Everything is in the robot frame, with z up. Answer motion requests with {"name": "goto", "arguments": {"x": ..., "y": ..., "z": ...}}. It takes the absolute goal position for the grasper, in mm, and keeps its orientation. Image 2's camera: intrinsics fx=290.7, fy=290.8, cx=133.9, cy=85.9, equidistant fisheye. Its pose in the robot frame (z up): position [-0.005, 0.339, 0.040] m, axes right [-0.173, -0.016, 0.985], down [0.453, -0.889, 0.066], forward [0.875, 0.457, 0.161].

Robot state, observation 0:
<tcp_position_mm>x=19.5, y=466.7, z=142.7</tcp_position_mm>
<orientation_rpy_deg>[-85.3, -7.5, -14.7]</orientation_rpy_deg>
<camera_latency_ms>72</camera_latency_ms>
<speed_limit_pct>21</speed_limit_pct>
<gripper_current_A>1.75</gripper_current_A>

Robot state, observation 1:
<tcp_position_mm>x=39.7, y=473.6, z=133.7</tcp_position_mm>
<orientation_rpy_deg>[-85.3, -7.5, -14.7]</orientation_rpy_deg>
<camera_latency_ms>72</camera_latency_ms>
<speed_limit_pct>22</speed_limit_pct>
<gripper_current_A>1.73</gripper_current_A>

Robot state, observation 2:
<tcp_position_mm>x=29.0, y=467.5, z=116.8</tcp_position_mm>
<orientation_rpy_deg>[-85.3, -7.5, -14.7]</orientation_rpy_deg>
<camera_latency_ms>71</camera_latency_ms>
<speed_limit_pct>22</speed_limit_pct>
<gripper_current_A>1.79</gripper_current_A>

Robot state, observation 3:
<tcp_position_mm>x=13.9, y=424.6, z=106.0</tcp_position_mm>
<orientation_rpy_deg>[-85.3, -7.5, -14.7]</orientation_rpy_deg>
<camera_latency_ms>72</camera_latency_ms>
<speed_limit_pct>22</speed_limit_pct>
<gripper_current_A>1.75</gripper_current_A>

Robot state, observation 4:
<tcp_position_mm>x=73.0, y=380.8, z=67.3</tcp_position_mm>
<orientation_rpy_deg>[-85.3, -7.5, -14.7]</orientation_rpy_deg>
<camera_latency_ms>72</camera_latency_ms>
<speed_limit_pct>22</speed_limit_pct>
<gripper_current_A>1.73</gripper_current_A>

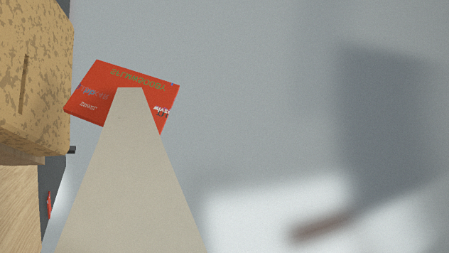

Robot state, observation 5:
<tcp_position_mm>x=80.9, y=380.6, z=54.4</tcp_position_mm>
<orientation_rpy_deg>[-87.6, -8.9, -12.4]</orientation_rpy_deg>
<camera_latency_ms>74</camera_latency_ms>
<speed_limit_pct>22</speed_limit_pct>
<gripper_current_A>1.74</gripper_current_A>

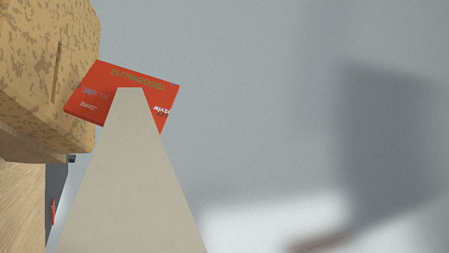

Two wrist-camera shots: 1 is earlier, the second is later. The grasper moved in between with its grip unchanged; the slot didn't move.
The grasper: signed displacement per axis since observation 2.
x=51.9, y=-86.9, z=-62.4
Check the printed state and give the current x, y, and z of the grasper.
x=80.9, y=380.6, z=54.4
